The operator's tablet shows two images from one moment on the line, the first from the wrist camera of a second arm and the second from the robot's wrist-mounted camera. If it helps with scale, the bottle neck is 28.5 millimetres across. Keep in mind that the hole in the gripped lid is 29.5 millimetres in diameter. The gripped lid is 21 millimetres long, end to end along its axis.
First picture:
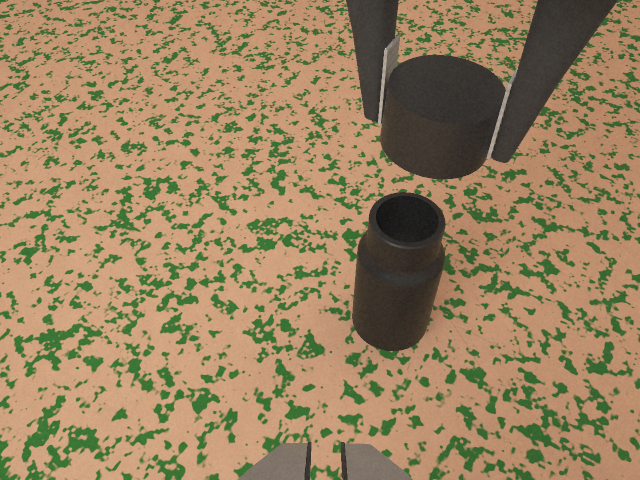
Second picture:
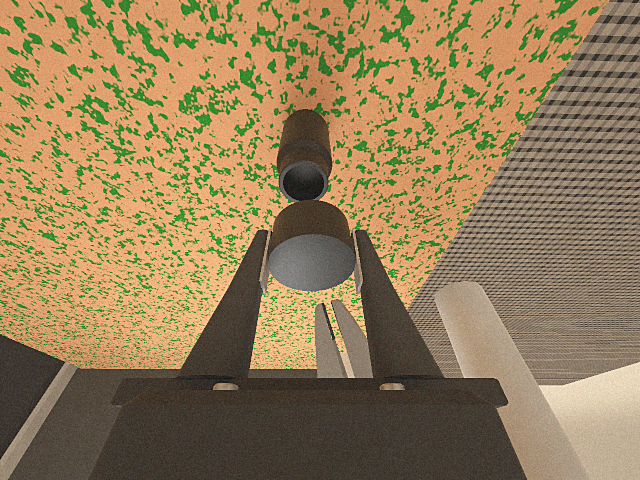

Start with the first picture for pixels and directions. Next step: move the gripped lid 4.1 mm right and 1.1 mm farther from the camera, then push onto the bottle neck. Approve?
No. That move goes the wrong way. Swing the gripped lid's rear end 2 deg left, pivoting on its leading end. Shift the gripped lid 4.1 mm left and 1.1 mm farther from the camera. Then slide it straight on.
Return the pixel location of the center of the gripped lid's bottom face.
(433, 142)
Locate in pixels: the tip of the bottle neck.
(407, 218)
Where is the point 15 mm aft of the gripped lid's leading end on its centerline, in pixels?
(443, 104)
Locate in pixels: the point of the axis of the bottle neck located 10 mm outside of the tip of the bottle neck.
(410, 199)
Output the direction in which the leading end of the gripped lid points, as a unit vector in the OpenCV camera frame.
[-0.03, 0.66, 0.75]
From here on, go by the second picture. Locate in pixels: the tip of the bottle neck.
(303, 184)
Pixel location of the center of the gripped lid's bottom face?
(310, 231)
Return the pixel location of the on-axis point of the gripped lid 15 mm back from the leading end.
(311, 255)
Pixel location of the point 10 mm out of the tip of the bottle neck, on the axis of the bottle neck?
(303, 194)
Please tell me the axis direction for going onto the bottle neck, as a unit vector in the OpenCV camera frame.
[-0.01, -0.74, 0.68]
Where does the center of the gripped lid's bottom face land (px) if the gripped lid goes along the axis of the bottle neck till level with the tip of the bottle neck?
(311, 184)
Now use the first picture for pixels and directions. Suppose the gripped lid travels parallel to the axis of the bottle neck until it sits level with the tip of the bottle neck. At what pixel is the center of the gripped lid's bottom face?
(417, 222)
